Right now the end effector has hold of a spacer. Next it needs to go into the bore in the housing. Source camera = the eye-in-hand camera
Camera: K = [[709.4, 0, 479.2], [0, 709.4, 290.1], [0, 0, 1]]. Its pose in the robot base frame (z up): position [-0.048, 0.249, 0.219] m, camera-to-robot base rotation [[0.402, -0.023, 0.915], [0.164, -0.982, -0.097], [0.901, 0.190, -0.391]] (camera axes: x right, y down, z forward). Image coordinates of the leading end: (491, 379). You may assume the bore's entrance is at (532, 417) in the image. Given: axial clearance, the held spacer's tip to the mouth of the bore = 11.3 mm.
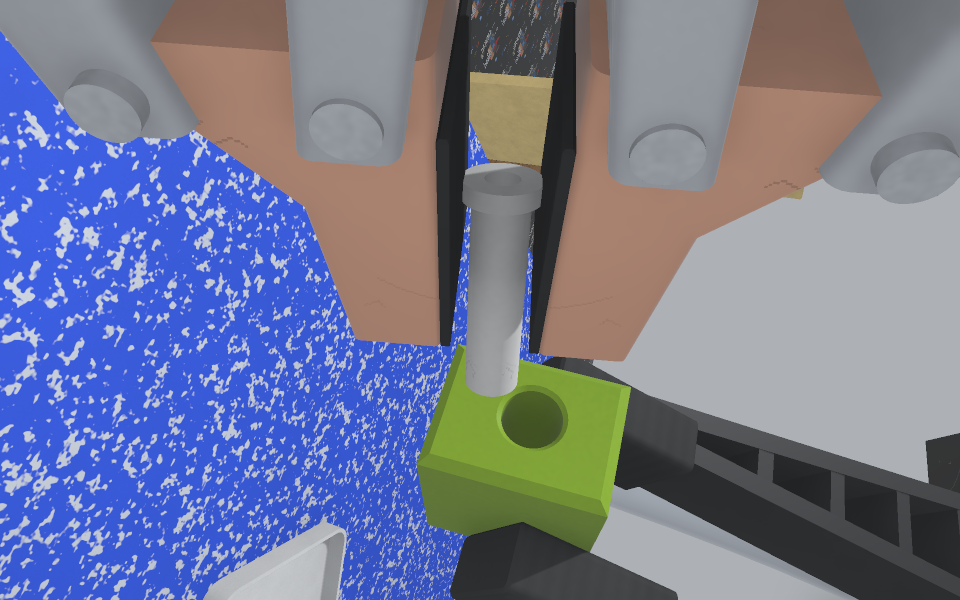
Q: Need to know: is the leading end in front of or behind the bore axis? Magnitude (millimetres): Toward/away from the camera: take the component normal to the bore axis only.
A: 1.1 mm in front
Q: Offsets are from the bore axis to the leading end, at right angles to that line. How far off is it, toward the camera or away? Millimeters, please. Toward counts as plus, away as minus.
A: +1.1 mm
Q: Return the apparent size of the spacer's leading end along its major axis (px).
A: 52
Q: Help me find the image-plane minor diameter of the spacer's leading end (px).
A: 33
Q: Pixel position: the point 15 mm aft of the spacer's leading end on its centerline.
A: (497, 267)
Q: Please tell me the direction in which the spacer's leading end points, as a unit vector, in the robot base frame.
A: [0.45, -0.89, -0.08]
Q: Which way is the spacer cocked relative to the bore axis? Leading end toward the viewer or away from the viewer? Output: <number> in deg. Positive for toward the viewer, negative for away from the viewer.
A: 24.2
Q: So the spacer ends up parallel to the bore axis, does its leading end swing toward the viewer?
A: No
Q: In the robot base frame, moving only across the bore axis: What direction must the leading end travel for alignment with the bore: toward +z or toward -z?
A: +z
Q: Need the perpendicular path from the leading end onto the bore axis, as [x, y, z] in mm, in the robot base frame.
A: [2.5, 1.2, 4.8]
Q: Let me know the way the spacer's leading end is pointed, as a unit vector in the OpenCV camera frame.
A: [-0.04, 0.85, 0.52]
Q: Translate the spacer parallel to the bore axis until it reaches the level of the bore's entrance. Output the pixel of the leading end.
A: (489, 419)
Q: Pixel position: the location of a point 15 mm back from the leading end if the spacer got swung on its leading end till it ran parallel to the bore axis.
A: (494, 309)
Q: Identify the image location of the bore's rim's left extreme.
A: (501, 413)
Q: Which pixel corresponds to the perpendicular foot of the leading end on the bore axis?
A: (538, 376)
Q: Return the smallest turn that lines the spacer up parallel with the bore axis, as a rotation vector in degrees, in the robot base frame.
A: [9, 2, 22]
